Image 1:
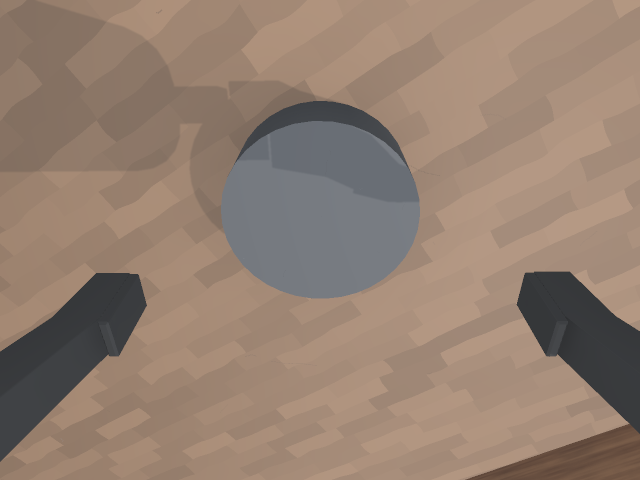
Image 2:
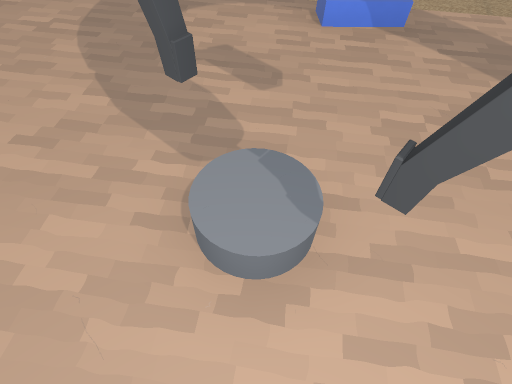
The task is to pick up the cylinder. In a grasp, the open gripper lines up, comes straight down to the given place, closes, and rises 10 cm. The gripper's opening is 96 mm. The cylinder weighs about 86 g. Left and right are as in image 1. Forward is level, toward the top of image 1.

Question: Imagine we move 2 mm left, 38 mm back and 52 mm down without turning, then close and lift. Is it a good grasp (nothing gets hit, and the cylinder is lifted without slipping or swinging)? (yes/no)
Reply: no

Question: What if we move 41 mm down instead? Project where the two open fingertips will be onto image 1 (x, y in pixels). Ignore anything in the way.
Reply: [186, 216] and [474, 214]

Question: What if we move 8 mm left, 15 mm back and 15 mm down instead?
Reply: [146, 299] and [463, 299]

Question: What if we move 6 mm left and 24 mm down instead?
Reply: [150, 242] and [469, 240]

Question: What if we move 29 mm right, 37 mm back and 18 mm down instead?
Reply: [270, 349] and [563, 349]

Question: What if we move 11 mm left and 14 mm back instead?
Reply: [115, 331] and [468, 331]

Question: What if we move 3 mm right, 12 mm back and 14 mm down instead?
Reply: [177, 295] and [502, 294]

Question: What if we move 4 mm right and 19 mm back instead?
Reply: [170, 345] and [517, 345]
